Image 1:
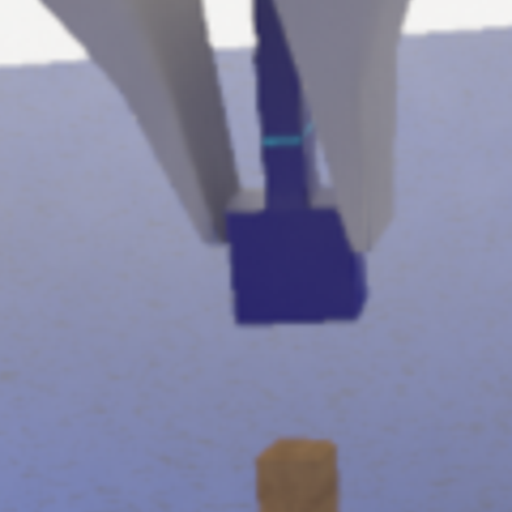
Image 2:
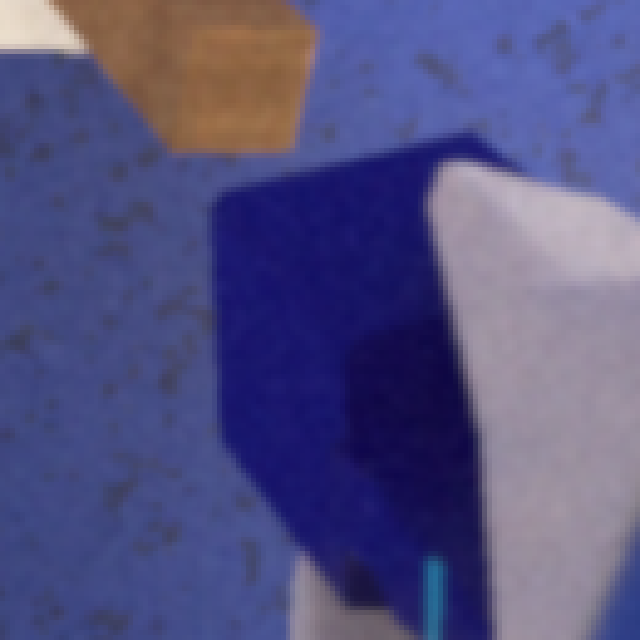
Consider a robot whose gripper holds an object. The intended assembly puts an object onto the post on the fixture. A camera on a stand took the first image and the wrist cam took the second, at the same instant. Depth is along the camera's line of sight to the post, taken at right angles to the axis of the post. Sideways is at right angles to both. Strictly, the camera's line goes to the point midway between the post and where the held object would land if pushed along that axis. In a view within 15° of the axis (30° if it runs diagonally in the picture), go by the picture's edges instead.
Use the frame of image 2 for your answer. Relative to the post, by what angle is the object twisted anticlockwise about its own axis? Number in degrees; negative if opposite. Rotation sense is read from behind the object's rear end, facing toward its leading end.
13
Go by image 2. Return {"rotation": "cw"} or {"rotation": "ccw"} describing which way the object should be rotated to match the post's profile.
{"rotation": "cw"}
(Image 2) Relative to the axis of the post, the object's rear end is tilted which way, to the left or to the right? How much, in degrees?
2 degrees right
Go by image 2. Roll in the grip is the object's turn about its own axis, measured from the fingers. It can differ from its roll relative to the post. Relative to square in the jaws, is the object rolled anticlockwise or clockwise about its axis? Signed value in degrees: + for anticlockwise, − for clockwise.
20
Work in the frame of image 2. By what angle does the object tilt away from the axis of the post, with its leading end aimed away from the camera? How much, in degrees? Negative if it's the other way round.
1
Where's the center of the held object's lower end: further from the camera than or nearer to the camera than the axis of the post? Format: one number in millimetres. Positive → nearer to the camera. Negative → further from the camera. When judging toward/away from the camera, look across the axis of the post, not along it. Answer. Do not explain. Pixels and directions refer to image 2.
-0.3
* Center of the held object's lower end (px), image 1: (302, 311)
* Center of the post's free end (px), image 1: (295, 444)
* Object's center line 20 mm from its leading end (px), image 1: (293, 194)
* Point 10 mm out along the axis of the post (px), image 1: (292, 388)
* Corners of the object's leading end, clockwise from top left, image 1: (247, 300), (369, 295), (359, 322), (233, 327)
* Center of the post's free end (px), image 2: (251, 97)
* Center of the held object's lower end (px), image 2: (348, 289)
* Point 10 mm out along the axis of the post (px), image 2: (304, 153)
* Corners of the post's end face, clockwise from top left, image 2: (212, 47), (309, 48), (289, 145), (192, 146)
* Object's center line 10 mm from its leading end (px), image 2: (419, 362)
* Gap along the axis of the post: 24.3 mm
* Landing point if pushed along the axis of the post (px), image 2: (214, 134)
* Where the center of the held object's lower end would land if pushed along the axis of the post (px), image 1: (309, 449)
